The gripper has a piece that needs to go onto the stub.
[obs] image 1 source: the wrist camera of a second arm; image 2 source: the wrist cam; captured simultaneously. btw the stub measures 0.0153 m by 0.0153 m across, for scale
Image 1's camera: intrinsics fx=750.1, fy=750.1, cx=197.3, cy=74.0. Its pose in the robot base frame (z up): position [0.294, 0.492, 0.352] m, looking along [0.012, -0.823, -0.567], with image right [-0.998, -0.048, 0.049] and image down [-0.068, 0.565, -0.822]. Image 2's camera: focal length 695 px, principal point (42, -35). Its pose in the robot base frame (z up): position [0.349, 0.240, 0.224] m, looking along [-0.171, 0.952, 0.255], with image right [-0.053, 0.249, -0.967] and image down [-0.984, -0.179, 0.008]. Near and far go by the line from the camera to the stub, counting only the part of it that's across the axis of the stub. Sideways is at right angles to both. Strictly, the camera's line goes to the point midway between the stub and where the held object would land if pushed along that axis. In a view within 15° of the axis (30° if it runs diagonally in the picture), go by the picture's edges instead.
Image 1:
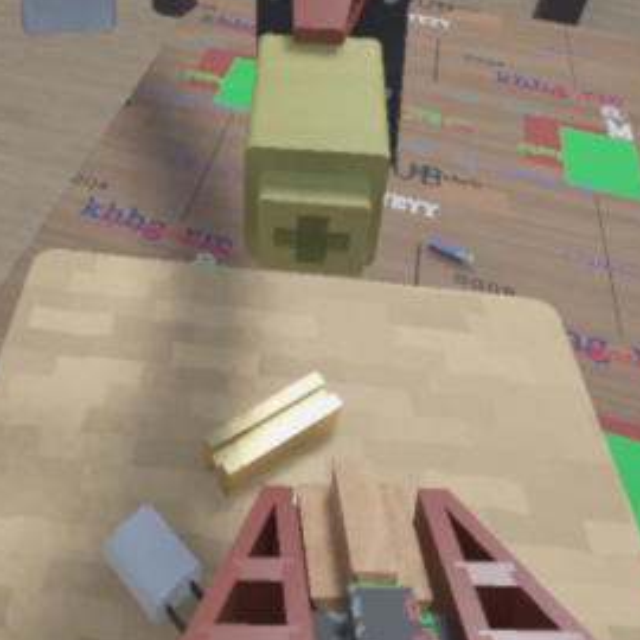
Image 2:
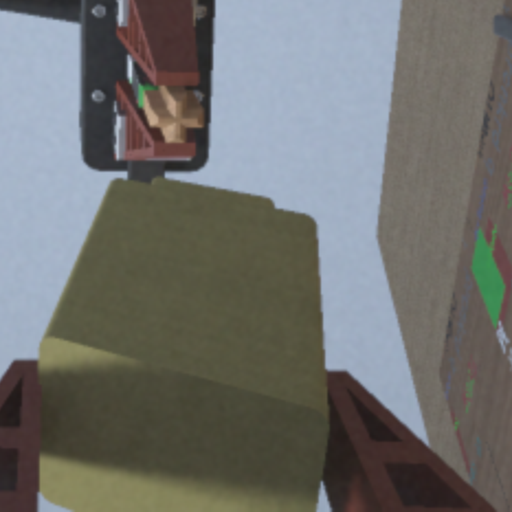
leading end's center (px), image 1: (311, 240)
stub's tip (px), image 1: (346, 487)
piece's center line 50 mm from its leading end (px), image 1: (315, 95)
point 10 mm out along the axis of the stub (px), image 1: (336, 433)
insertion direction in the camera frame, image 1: [-0.02, 0.36, -0.93]
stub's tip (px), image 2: (178, 120)
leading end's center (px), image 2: (208, 237)
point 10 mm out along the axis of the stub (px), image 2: (184, 134)
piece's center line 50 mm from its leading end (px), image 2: (169, 457)
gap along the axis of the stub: 59 mm
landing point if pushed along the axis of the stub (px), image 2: (164, 126)
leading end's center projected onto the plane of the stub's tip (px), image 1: (360, 468)
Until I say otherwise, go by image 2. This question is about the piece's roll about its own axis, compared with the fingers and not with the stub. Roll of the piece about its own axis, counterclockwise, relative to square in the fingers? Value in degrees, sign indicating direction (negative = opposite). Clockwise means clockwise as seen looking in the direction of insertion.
+1.2
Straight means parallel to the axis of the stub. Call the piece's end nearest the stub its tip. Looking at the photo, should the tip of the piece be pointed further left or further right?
It should be pointed further left.
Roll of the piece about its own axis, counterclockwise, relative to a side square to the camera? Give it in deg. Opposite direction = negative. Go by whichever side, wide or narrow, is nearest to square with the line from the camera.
+4.2
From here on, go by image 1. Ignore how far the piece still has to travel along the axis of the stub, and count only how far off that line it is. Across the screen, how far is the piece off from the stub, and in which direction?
3 mm to the right
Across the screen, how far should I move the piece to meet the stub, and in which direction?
3 mm to the left
